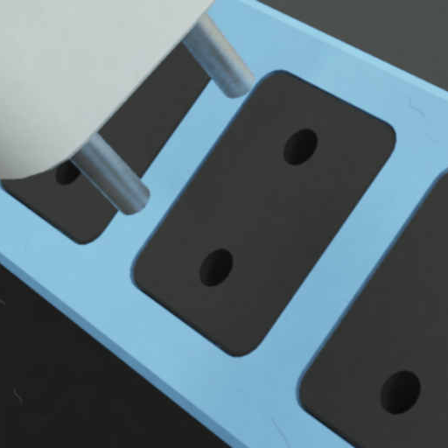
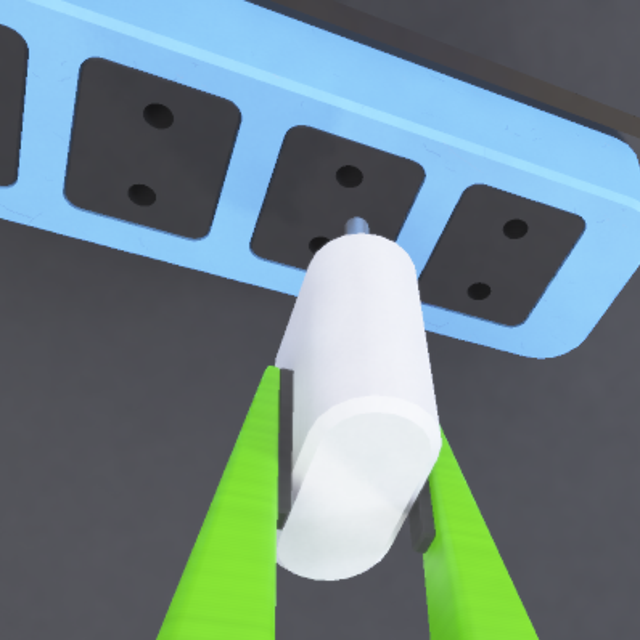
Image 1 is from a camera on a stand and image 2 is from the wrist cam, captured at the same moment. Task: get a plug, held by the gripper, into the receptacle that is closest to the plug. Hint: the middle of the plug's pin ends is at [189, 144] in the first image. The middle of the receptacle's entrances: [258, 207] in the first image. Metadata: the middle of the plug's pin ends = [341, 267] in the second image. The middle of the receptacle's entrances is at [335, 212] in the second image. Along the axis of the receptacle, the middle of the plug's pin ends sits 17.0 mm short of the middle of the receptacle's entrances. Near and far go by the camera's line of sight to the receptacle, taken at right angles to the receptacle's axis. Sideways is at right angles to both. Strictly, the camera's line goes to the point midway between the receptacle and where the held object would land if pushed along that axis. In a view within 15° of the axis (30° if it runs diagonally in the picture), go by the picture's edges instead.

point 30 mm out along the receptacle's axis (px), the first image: [108, 91]
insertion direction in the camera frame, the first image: [0.51, 0.42, 0.75]
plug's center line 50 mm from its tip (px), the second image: [349, 447]
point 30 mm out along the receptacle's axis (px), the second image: [328, 315]
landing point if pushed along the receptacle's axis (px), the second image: [343, 212]
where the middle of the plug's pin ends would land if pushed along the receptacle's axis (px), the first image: [269, 206]

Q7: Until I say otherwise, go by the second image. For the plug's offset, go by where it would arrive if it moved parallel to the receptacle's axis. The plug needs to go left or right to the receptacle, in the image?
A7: Left

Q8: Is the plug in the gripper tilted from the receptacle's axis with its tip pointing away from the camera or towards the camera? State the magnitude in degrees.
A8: away, 8°

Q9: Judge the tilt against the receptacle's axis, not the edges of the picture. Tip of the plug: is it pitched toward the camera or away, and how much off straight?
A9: Away, 8°

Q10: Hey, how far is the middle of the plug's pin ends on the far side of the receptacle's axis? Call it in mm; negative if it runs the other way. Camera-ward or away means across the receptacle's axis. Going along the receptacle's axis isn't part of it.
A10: 0

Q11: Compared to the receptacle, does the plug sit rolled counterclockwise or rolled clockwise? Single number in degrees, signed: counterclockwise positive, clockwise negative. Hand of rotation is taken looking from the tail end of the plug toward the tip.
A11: 0

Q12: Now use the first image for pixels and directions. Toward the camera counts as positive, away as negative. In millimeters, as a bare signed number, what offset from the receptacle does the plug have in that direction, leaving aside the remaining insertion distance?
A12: 2

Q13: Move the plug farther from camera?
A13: Yes
